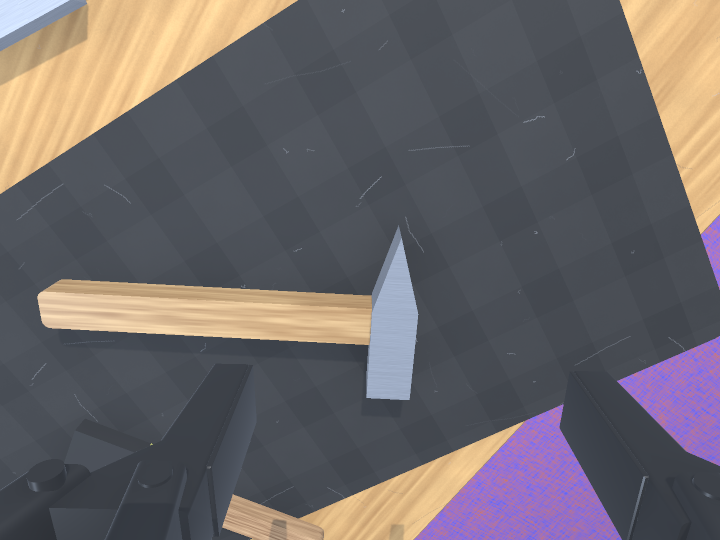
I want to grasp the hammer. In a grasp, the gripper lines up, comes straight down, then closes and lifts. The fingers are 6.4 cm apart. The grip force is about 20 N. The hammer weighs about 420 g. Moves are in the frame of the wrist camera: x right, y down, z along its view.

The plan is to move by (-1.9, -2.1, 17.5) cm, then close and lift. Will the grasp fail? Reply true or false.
true
